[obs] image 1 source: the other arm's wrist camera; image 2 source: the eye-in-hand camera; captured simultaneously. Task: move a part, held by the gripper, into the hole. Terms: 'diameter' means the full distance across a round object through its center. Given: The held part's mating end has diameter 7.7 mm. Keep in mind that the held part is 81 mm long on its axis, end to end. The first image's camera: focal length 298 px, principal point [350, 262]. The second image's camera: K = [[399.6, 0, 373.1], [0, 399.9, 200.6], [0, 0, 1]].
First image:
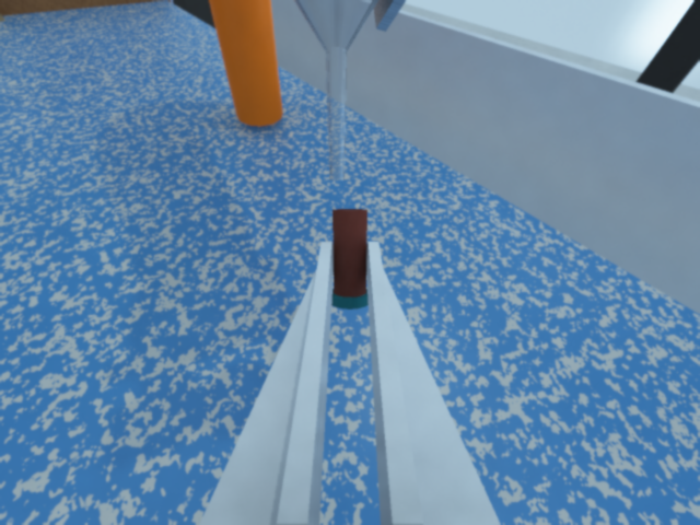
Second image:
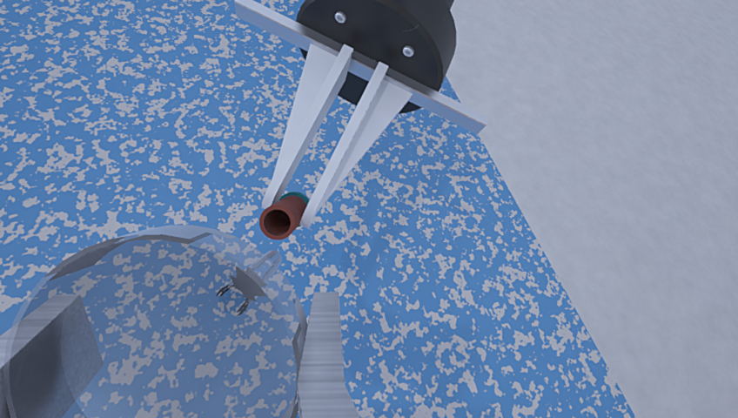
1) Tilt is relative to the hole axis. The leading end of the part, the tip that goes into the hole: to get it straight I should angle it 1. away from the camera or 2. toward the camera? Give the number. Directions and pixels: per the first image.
2
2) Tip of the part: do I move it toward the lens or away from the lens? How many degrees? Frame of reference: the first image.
Toward the lens, 3°
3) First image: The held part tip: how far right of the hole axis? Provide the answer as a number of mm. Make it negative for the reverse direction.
-5.1
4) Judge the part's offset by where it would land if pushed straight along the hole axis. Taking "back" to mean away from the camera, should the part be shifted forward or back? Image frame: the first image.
forward
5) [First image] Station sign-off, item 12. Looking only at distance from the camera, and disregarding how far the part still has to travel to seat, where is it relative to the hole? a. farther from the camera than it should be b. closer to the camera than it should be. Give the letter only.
a
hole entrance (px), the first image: [349, 209]
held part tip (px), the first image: [336, 180]
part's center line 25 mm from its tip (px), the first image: [336, 112]
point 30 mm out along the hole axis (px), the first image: [349, 125]
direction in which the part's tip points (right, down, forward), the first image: [-0.01, 0.97, 0.26]
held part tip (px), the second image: [273, 259]
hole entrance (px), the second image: [277, 222]
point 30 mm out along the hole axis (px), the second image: [255, 239]
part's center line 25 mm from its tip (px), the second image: [254, 277]
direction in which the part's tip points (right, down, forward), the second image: [-0.04, -0.07, 1.00]
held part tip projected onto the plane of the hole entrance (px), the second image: [279, 251]
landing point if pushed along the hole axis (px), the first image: [337, 208]
